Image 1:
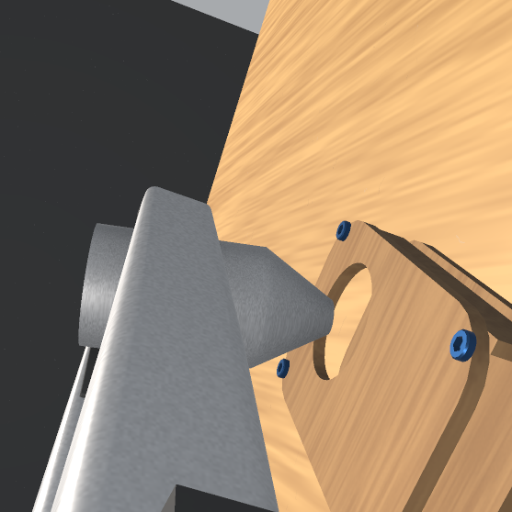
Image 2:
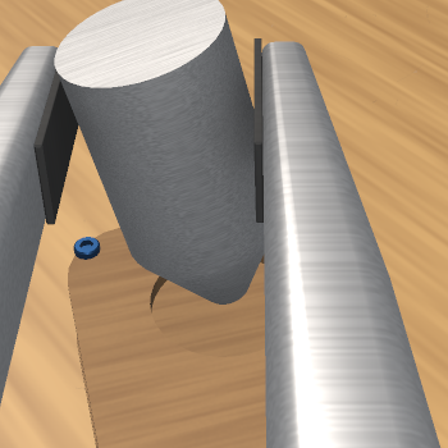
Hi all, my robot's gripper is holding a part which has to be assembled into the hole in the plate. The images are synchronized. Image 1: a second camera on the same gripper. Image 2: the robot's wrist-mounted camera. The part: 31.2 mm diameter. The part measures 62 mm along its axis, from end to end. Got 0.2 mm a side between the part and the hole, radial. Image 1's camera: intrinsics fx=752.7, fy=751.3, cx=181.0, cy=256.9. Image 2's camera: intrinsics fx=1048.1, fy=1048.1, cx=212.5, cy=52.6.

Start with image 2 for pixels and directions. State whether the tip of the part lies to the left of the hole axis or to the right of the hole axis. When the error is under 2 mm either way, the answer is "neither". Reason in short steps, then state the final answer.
Leading end at (227, 288), hole at (226, 297)
Gap along the axis ≈ 3.5 mm
Pushed straight in, it lands at (228, 300)
Its miss has a component of 1.9 px to the right
Scale that way ≈ 4.85 px/mm
Offset = 1.9 / 4.85 = 0.4 mm
=> neither

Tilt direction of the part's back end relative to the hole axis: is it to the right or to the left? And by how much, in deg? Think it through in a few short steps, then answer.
Leading end at (227, 288)
50 mm back along its center line: (158, 89)
If it were straight, that would be at (218, 84)
The difference has a component of 60.2 px to the left
At about 5.57 px/mm, that's 60.2 / 5.57 = 10.8 mm
Its back end leans asin(10.8 / 50) = 12° that way, so its leading end points to the right
=> left, 12°

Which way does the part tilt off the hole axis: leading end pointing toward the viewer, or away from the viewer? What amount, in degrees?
toward, 1°

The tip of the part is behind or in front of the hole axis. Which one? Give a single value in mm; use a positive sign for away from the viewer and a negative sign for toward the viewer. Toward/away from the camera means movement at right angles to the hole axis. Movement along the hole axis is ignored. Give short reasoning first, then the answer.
Image 2: leading end at (227, 288), hole at (226, 297)
Image 1: leading end at (329, 317), hole at (340, 320)
Let g be the gap along the axis, d the offset away from image 2's camera, and s the offset to the right in image 2
s ≈ 0.4 mm
In image 2 it looks 1.9 mm out along the axis: 0.7 g + 0.71 d = 1.9
In image 1 it looks 2.9 mm out along the axis: 0.93 g + 0.33 d - 0.18 s = 2.9
Solving: g = 3.5 mm, d = -0.7 mm
=> -0.7
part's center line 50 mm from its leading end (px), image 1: (135, 290)
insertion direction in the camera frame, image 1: [0.94, 0.31, 0.16]
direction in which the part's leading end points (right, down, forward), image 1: [0.99, 0.14, 0.04]
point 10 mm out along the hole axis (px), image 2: (224, 261)
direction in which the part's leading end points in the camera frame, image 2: [0.26, 0.83, 0.50]
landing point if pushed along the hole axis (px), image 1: (341, 321)
